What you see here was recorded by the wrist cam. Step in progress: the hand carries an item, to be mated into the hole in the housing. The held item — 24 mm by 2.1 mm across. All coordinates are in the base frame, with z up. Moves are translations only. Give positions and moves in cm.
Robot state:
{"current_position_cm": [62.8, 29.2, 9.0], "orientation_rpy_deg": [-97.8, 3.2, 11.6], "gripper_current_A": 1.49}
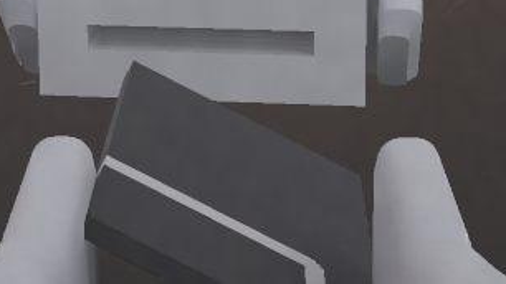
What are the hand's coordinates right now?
[62.8, 29.2, 9.0]
